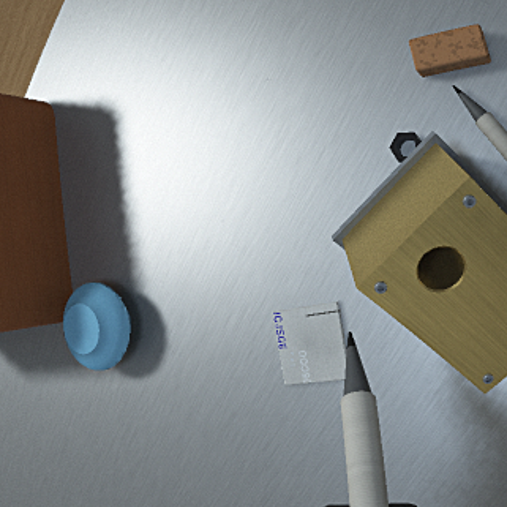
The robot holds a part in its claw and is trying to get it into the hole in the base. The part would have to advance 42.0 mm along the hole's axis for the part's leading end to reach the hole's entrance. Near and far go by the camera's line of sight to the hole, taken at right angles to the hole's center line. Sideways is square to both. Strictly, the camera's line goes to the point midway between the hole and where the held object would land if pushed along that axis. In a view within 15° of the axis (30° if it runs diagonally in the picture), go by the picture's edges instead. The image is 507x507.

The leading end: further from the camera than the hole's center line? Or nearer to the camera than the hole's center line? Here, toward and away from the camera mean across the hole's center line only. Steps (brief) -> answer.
Leading end at (349, 332), hole at (441, 269)
Gap along the axis ≈ 42.0 mm
Pushed straight in, it lands at (332, 258)
Its miss has a component of 51.4 px nearer to the camera
Scale that way ≈ 2.81 px/mm
Offset = 51.4 / 2.81 = 18.3 mm
Final answer: nearer
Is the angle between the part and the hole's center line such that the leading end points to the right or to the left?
right
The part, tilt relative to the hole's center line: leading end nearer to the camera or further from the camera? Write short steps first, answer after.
Leading end at (349, 332)
30 mm back along its center line: (363, 442)
If it were straight, that would be at (367, 411)
The difference has a component of 34.3 px further from the camera
At about 3.42 px/mm, that's 34.3 / 3.42 = 10.0 mm
Its tail end leans asin(10.0 / 30) = 19° that way, so its leading end points nearer to the camera
Final answer: nearer
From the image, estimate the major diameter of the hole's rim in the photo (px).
48 px
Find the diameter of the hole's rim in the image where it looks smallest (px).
42 px
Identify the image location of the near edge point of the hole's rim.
(434, 249)
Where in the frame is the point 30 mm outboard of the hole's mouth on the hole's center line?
(468, 319)
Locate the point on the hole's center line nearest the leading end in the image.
(481, 344)
